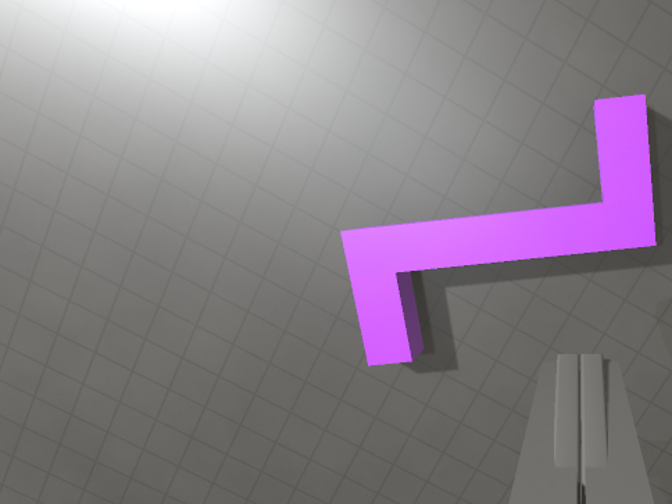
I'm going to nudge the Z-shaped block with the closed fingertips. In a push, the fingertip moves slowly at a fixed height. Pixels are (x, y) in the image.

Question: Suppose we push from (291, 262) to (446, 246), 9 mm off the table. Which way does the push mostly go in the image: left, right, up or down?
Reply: right

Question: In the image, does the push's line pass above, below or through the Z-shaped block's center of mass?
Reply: Through it

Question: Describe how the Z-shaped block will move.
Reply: It slides along with almost no turn.
